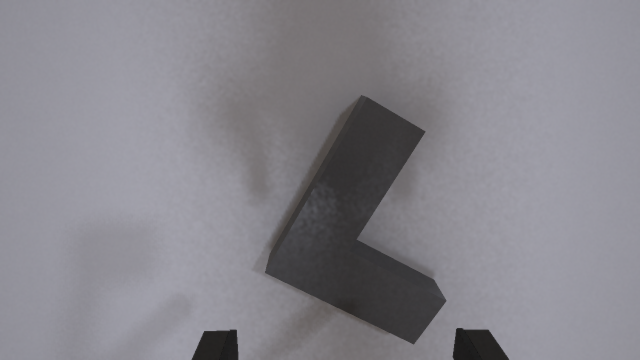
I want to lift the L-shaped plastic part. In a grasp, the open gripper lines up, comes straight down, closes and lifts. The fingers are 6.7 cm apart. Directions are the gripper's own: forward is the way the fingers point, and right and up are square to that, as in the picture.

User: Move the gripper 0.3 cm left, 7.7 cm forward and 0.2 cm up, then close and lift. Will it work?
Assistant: Yes.

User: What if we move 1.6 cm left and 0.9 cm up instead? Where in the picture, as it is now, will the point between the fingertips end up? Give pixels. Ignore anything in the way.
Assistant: (293, 319)

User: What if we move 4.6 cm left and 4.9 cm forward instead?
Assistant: (232, 264)
